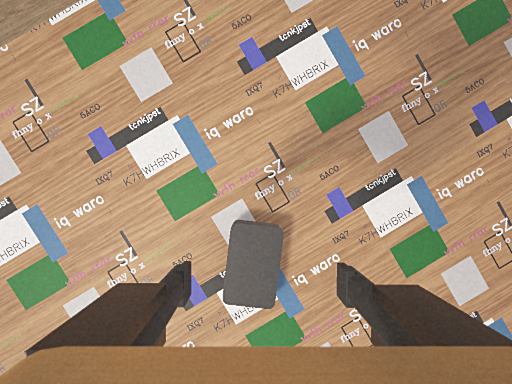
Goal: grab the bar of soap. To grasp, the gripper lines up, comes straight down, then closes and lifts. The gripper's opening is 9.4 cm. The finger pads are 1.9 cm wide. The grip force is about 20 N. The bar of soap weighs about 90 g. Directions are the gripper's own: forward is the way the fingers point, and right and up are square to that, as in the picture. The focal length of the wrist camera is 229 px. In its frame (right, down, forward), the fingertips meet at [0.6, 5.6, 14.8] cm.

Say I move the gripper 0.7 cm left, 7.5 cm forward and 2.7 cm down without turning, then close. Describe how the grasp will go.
The fingers miss it, and close on air.
